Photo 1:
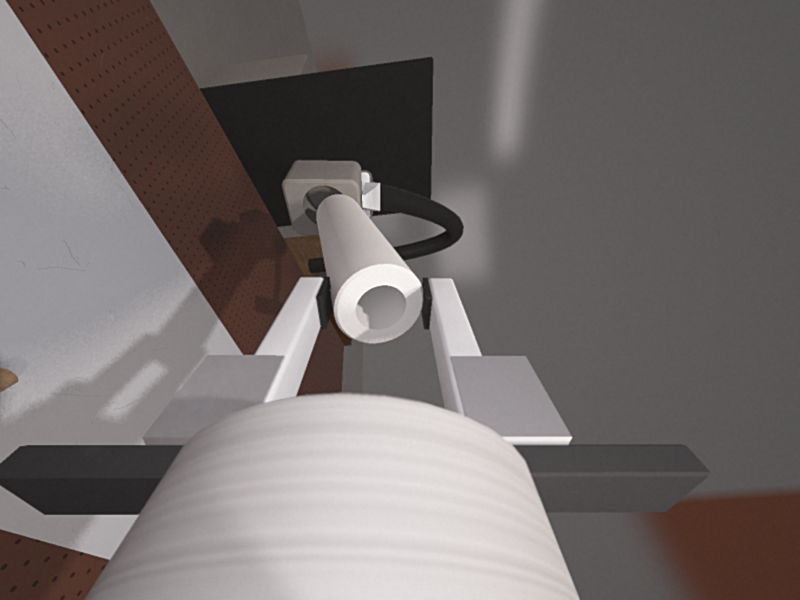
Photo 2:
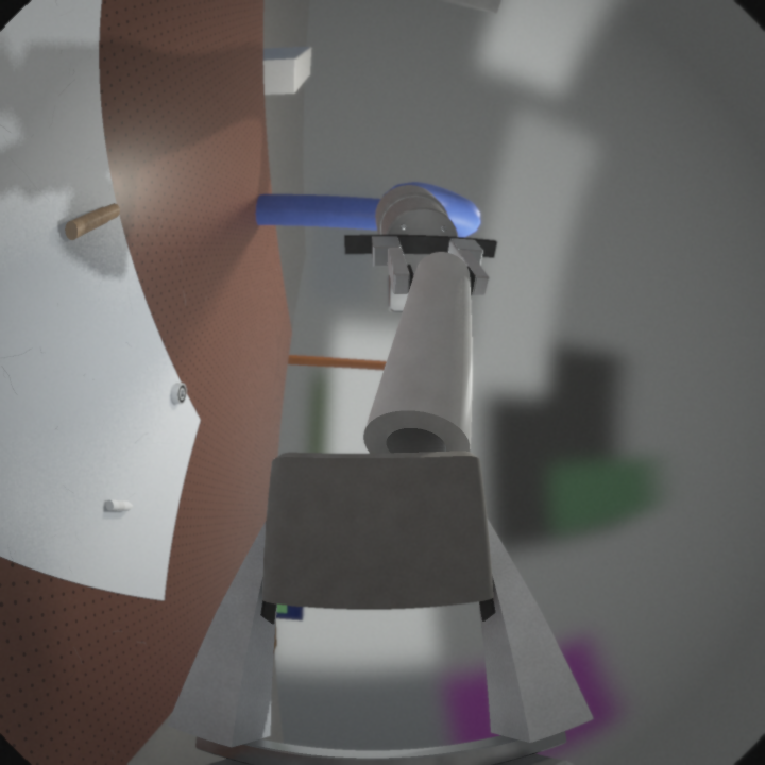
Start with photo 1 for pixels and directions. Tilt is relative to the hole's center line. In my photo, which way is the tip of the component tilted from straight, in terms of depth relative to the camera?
Away from the camera

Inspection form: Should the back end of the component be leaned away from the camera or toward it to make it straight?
The back end should be leaned 18° away from the camera.

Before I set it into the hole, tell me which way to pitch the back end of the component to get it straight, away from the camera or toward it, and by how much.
Away from the camera by 18°

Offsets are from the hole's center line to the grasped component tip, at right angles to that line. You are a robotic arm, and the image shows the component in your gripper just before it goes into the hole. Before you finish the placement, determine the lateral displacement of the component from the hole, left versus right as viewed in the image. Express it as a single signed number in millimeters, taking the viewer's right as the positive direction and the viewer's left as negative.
+12.0 mm

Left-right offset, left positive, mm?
-12.0 mm

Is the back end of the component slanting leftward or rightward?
It slants rightward.

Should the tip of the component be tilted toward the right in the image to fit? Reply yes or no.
yes

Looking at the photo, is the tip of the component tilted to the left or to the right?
To the left.
